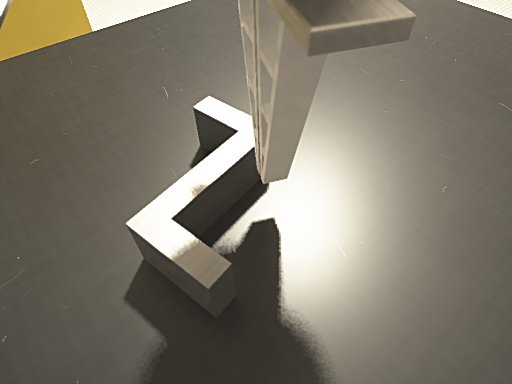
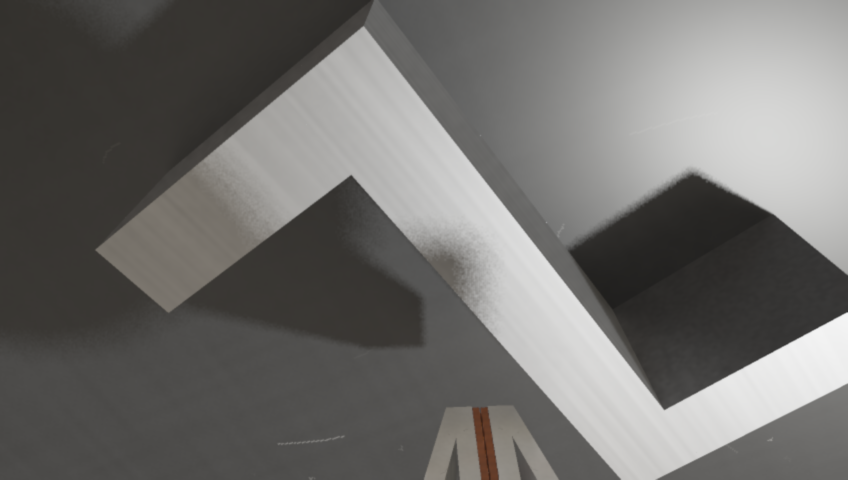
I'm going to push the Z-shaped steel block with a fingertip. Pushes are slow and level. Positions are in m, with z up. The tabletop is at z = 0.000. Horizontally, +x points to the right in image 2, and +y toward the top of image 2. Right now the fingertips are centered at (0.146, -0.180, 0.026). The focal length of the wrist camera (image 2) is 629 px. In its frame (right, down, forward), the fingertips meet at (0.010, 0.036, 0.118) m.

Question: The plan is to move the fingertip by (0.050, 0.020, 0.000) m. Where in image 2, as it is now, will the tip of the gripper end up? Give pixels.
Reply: (770, 343)

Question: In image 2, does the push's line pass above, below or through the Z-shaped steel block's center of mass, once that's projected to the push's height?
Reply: Below it

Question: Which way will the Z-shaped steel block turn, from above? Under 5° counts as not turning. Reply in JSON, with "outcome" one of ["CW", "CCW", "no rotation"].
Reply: {"outcome": "CCW"}

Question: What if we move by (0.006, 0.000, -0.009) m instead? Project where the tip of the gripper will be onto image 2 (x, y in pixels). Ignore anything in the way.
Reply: (502, 398)

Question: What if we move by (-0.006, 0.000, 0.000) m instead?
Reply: (448, 433)
